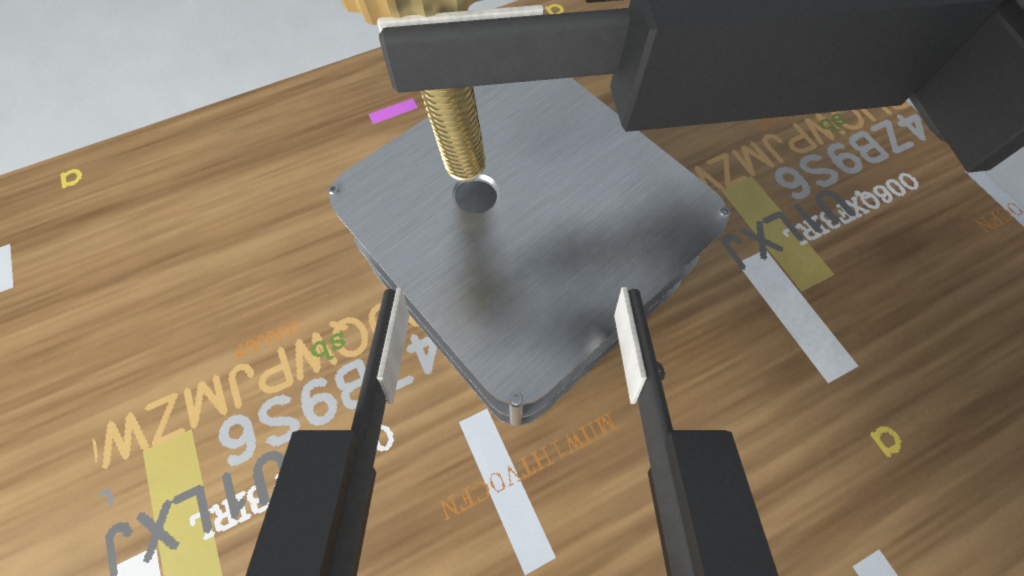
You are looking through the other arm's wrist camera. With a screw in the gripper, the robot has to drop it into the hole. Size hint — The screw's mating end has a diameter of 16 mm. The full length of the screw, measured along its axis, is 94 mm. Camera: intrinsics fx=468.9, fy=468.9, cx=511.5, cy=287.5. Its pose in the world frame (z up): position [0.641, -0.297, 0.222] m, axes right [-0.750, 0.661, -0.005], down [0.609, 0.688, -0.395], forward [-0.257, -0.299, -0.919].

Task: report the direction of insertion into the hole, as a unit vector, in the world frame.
[0.00, 0.00, -1.00]
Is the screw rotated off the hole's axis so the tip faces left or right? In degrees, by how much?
3° right
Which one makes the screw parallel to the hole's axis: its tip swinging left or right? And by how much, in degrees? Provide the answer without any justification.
3° left
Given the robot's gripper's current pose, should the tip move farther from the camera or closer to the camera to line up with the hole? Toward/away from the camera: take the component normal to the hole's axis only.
closer
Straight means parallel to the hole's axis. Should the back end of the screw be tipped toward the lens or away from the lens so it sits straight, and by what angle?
Away from the lens, 6°
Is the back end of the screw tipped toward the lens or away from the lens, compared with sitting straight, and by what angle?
Toward the lens, 6°
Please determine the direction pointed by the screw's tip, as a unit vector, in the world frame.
[-0.10, -0.06, -0.99]
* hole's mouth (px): (475, 194)
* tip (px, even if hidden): (465, 163)
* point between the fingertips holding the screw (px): (385, 10)
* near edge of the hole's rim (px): (478, 211)
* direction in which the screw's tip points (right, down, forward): [0.04, 0.29, 0.96]
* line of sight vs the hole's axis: 35°
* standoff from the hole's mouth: 17.0 mm
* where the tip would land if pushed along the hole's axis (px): (469, 189)
